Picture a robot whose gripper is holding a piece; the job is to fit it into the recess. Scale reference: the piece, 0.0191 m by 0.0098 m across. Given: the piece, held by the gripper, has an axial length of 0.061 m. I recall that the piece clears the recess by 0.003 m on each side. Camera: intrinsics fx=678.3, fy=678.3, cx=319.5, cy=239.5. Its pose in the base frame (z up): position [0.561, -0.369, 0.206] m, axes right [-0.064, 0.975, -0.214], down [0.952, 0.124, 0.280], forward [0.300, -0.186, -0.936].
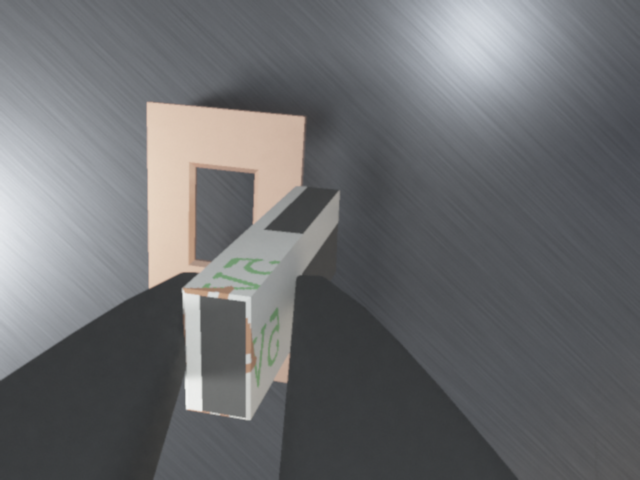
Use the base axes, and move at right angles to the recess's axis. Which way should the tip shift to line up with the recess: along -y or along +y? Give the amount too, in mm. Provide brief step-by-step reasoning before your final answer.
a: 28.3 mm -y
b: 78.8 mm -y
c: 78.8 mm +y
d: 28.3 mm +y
Move right ≈ -28.6 mm, along [-0.07, 1.00, 0.00]
Move down in the image ≈ 3.8 mm, along [1.00, 0.07, 0.00]
y: -28.6 × 1.0 + 3.8 × 0.07 = -28.3 mm
Answer: a
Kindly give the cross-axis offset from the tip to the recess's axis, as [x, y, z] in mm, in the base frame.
[5.7, -28.3, 0.0]
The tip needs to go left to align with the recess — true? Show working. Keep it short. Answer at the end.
Tip at [316, 228], recess at [222, 219]
Gap along the axis ≈ 17.2 mm
Pushed straight in, it lands at [331, 210]
Its miss has a component of 110.0 px right
Scale that way ≈ 3.84 px/mm
Offset = 110.0 / 3.84 = 28.6 mm
Answer: yes
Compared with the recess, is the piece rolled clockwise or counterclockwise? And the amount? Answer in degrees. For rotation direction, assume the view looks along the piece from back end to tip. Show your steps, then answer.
Across its tip, its midline runs from [297, 226] to [335, 230]
Matched to the recess, that would run from [297, 226] to [335, 231]
So it's rolled about 1° counterclockwise
Answer: 1° counterclockwise
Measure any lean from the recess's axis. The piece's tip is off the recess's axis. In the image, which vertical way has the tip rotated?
Up
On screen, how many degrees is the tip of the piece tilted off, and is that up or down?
2°, up
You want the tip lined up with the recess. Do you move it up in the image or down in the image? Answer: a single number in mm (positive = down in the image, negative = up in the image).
+3.8
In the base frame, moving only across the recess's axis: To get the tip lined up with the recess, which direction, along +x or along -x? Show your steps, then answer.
Move right ≈ -28.6 mm, along [-0.07, 1.00, 0.00]
Move down in the image ≈ 3.8 mm, along [1.00, 0.07, 0.00]
x: -28.6 × -0.07 + 3.8 × 1.0 = 5.8 mm
Answer: +x
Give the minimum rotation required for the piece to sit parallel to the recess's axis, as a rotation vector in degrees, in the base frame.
[0, -2, 0]
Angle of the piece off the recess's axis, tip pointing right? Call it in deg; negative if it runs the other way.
+1
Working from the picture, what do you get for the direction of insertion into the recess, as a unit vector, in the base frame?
[0.00, 0.00, -1.00]
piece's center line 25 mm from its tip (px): [286, 267]
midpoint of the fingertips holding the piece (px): [252, 284]
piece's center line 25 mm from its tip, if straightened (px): [287, 264]
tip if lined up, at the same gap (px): [196, 237]
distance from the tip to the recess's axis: 28.9 mm
